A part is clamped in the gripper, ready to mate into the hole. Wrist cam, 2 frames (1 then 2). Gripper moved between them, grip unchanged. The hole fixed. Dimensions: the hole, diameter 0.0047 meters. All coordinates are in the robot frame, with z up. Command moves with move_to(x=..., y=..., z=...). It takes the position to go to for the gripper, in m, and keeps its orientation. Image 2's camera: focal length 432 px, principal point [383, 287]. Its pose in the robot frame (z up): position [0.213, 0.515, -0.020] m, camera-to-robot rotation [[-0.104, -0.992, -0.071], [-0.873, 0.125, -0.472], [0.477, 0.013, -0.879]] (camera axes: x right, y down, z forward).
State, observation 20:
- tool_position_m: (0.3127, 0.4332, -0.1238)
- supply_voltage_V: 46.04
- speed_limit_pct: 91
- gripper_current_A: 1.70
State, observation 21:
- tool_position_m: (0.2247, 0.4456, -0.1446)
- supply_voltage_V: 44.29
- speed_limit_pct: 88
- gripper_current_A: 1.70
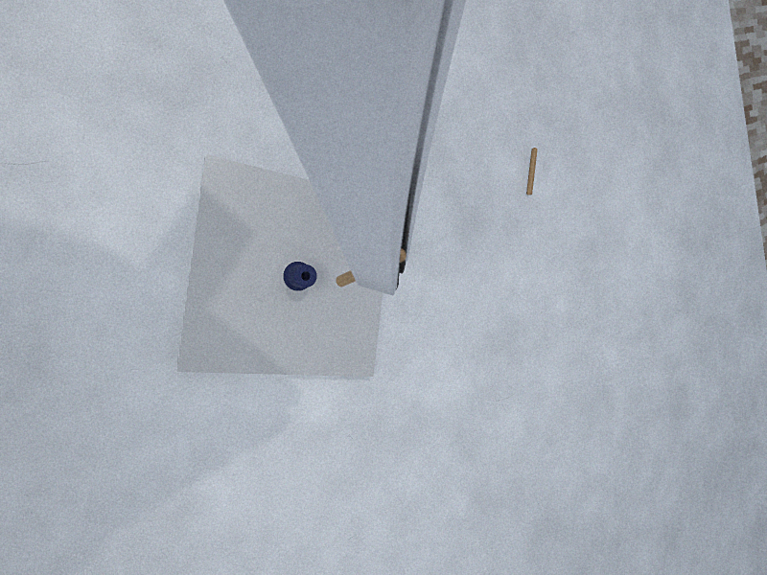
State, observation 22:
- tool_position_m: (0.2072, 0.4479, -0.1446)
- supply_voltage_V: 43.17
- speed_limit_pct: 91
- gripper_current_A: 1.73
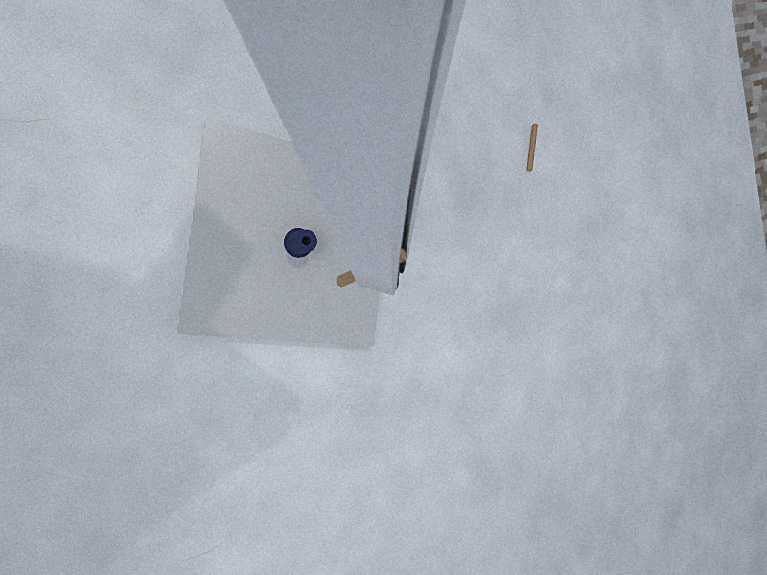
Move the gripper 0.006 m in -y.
move_to(x=0.2072, y=0.4419, z=-0.1446)
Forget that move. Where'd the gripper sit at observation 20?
(0.3127, 0.4332, -0.1238)
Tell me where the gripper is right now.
(0.2072, 0.4479, -0.1446)
